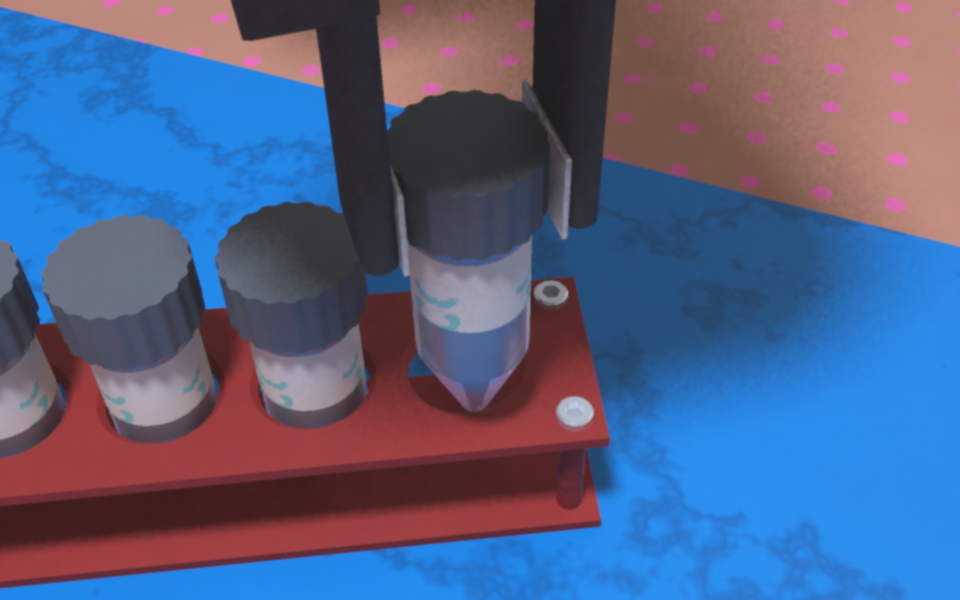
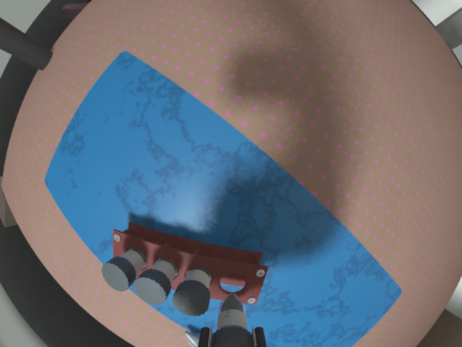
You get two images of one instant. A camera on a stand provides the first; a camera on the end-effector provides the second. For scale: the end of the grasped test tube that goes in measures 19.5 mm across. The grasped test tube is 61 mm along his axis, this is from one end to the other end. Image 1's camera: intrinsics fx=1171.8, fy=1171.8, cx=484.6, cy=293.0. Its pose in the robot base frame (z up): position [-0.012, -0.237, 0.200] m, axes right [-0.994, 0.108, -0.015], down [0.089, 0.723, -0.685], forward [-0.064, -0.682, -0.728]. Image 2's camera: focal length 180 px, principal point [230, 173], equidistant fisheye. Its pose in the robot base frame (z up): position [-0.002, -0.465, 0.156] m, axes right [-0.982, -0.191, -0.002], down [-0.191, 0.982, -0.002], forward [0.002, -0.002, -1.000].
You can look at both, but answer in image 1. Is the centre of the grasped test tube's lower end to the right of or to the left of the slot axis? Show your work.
Leading end at [474, 400], slot at [462, 365]
Gap along the axis ≈ 1.5 mm
Pushed straight in, it lands at [474, 405]
Its miss has a component of 10.4 px right
Scale that way ≈ 5.37 px/mm
Offset = 10.4 / 5.37 = 1.9 mm
Answer: Right
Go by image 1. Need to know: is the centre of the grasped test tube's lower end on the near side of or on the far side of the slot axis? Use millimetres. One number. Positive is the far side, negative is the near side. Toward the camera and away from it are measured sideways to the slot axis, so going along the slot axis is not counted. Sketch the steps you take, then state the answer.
Image 1: leading end at [474, 400], slot at [462, 365]
Image 2: leading end at [231, 294], slot at [232, 284]
Let g be the gap along the axis, d the offset away from image 1's camera, and s the offset to the right in image 1
s ≈ 1.9 mm
In image 1 it looks -6.6 mm out along the axis: 0.64 g + 0.77 d - 0.01 s = -6.6
In image 2 it looks 9.0 mm out along the axis: 0.58 g - 0.79 d + 0.22 s = 9.0
Solving: g = 1.5 mm, d = -9.8 mm
Answer: -9.8
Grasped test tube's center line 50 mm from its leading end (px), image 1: [467, 196]
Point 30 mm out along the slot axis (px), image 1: [457, 252]
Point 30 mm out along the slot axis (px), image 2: [233, 307]
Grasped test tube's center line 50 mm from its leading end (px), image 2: [232, 339]
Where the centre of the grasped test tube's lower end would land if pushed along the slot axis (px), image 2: [231, 293]
